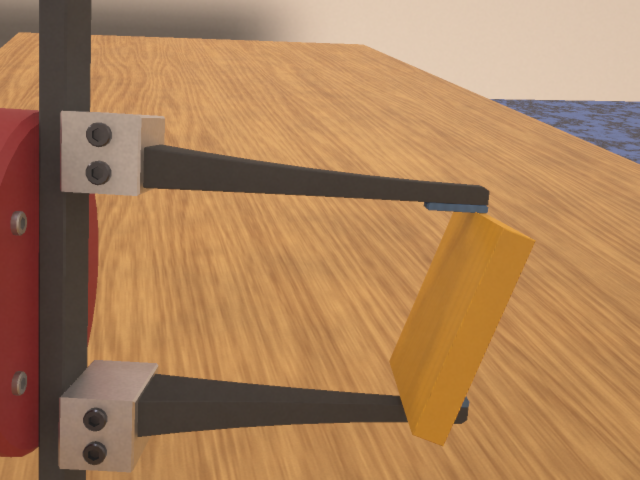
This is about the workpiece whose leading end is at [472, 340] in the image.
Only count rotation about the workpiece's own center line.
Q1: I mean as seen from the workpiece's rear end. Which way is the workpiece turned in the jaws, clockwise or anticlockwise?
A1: Anticlockwise
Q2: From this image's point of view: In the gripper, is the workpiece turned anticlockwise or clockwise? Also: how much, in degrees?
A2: Clockwise, 18°
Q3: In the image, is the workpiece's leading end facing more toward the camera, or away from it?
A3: Toward
